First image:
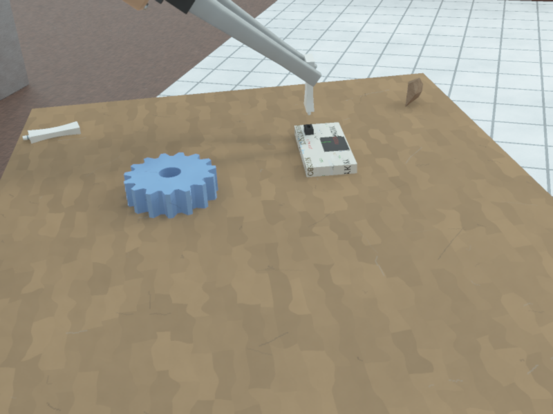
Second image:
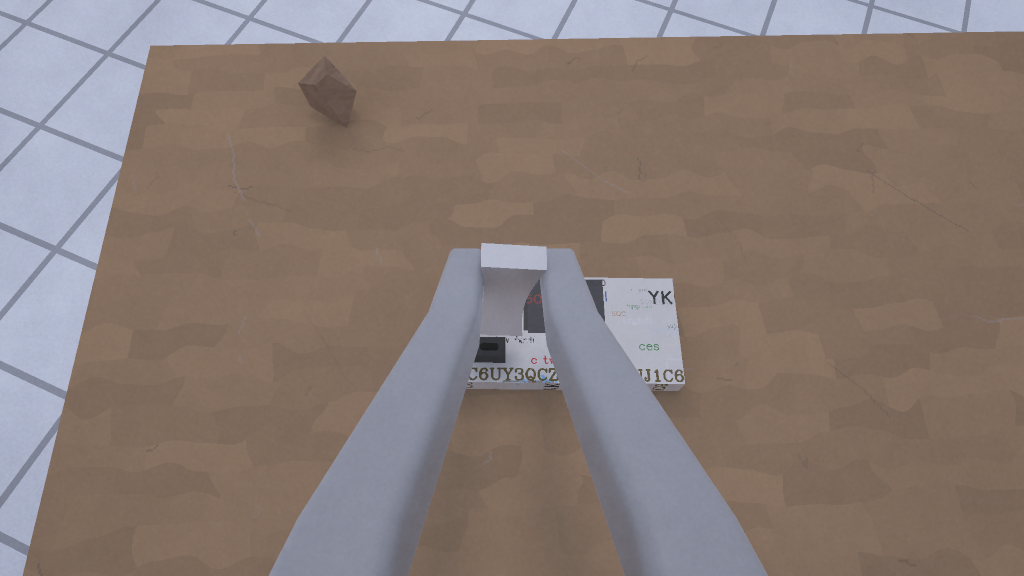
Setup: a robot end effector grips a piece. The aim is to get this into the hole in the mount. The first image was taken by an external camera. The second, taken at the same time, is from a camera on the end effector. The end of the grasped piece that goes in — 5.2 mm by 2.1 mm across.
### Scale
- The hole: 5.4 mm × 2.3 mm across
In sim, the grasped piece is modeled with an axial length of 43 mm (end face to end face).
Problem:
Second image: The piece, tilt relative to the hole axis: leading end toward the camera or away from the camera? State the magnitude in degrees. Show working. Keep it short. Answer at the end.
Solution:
Leading end at [494, 332]
30 mm back along its center line: [507, 283]
If it were straight, that would be at [496, 284]
The difference has a component of 1.6 px away from the camera
At about 3.92 px/mm, that's 1.6 / 3.92 = 0.4 mm
Its tail end leans asin(0.4 / 30) = 1° that way, so its leading end points toward the camera
Answer: 1° toward

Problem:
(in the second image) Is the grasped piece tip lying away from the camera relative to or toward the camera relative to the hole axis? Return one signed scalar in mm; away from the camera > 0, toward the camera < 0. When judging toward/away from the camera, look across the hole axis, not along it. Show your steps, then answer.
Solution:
The second image: leading end at [494, 332], hole at [489, 346]
The first image: leading end at [308, 113], hole at [308, 126]
Let g be the gap along the axis, d the offset away from the second image's camera, and s the offset to the right in the second image
s ≈ 1.2 mm
In the second image it looks 4.0 mm out along the axis: 0.34 g + 0.94 d - 0.01 s = 4.0
In the first image it looks 9.4 mm out along the axis: 0.92 g + 0.04 d - 0.4 s = 9.4
Solving: g = 10.7 mm, d = 0.4 mm
Answer: 0.4

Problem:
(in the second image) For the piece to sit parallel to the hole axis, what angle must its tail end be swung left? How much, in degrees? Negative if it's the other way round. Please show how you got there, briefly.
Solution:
Leading end at [494, 332]
30 mm back along its center line: [507, 283]
If it were straight, that would be at [496, 284]
The difference has a component of 11.0 px right
At about 4.35 px/mm, that's 11.0 / 4.35 = 2.5 mm
Its tail end leans asin(2.5 / 30) = 5° that way, so its leading end points left
Answer: 5

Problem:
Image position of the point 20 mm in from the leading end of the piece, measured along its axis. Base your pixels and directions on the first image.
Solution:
[309, 88]

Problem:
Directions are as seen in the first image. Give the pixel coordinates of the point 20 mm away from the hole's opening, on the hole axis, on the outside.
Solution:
[308, 100]

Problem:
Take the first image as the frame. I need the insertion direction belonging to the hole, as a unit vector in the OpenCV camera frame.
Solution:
[0.04, 0.86, 0.50]

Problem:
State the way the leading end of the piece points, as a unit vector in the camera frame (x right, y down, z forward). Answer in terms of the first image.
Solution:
[0.02, 0.82, 0.57]

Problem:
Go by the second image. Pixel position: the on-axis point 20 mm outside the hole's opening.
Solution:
[489, 319]

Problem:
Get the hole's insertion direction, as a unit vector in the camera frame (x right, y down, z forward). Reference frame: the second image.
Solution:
[-0.03, 0.43, 0.90]

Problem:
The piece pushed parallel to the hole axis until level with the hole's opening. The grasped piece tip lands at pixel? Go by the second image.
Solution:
[493, 345]

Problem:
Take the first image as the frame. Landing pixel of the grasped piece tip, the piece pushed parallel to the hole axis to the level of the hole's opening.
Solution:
[309, 127]

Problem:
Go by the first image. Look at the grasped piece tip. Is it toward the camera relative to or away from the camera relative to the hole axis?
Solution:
Toward

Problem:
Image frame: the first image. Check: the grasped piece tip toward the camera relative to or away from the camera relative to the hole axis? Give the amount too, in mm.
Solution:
1.2 mm toward

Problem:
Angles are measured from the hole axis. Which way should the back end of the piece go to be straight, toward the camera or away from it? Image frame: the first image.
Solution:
Away from the camera, by 5°.

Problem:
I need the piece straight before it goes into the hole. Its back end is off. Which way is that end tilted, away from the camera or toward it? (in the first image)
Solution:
Toward the camera.
